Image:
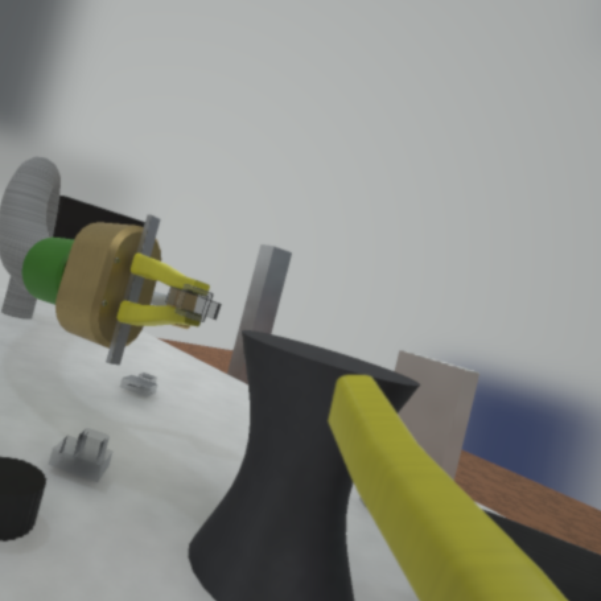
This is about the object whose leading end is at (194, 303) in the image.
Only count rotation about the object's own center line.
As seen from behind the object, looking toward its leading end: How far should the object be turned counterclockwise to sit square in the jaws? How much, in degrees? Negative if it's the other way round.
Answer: -4
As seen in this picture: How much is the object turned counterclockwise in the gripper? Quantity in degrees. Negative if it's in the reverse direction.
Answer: -4
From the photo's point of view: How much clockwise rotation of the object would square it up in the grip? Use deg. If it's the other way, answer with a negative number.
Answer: -4
